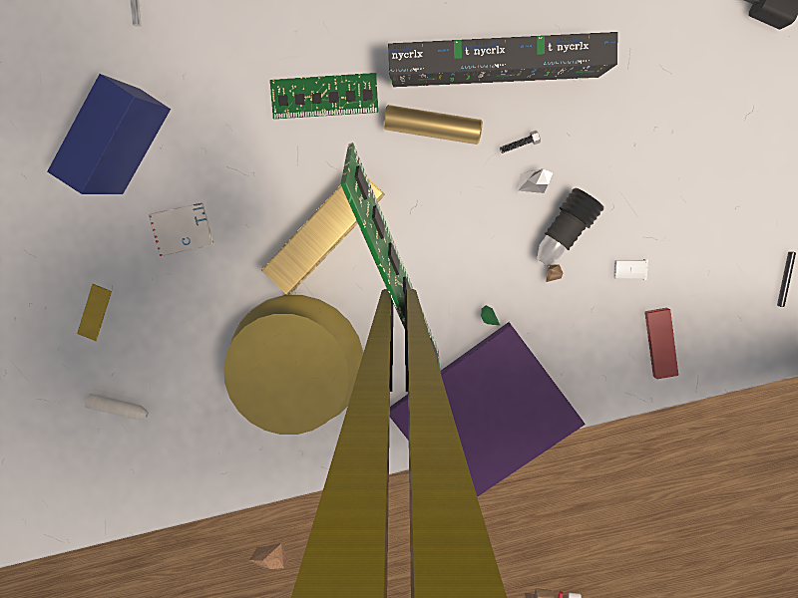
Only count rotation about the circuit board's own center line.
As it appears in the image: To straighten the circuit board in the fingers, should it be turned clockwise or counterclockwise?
Clockwise

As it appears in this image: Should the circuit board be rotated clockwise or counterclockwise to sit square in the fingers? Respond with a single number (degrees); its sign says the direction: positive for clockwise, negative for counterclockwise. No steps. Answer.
20
